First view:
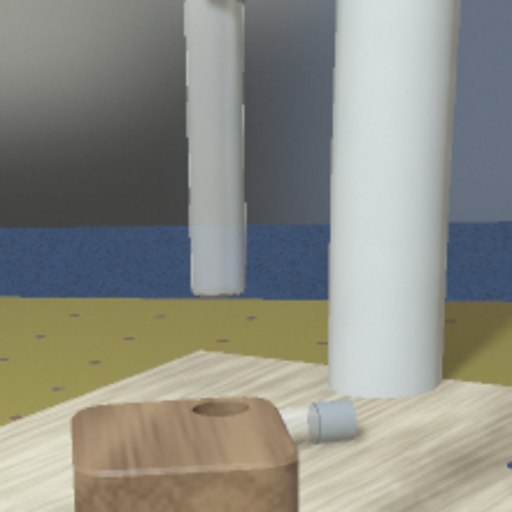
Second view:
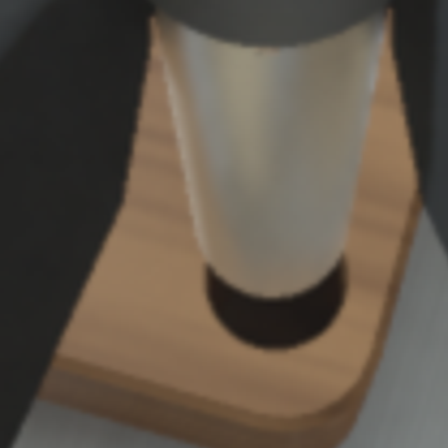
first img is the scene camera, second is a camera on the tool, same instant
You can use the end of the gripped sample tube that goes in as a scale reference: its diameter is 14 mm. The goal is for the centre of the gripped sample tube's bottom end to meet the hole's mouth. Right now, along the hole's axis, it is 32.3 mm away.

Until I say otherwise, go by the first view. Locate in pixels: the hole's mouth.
(220, 408)
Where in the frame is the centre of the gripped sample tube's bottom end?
(218, 291)
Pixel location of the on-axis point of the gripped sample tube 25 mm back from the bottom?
(216, 197)
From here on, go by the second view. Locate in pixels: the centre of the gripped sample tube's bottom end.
(272, 220)
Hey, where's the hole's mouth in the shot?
(276, 277)
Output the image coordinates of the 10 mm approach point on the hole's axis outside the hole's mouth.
(276, 262)
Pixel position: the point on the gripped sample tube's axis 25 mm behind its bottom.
(272, 165)
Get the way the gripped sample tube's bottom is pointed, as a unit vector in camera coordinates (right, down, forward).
[-0.01, 0.33, 0.94]
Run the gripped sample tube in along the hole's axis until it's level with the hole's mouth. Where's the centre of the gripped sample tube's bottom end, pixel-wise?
(272, 275)
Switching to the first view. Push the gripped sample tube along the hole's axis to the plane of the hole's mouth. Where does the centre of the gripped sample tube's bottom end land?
(220, 409)
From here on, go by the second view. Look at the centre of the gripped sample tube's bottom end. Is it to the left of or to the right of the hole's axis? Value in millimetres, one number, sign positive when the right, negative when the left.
-0.4
